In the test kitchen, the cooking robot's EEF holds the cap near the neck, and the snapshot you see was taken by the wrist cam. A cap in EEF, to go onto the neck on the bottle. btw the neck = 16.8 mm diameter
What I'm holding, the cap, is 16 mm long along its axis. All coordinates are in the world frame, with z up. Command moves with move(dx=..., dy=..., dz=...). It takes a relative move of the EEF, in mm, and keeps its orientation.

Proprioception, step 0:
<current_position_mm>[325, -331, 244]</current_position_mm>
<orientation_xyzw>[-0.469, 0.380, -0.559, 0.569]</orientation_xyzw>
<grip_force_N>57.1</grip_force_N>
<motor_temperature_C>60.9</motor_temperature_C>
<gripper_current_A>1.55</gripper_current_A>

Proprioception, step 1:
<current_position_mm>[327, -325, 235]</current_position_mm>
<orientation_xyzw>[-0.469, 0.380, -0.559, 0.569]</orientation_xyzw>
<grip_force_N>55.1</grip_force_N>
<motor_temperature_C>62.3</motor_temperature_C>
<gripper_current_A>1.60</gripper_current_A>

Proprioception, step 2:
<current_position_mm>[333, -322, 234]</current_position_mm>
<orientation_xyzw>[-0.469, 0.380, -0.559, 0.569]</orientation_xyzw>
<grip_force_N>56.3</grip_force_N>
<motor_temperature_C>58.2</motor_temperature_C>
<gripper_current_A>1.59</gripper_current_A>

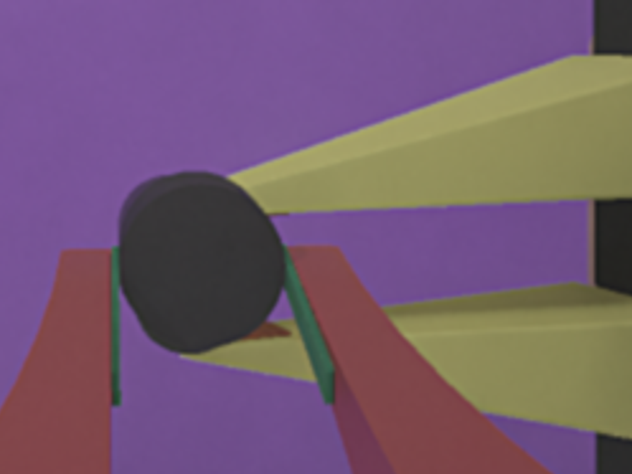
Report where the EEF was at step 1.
[327, -325, 235]
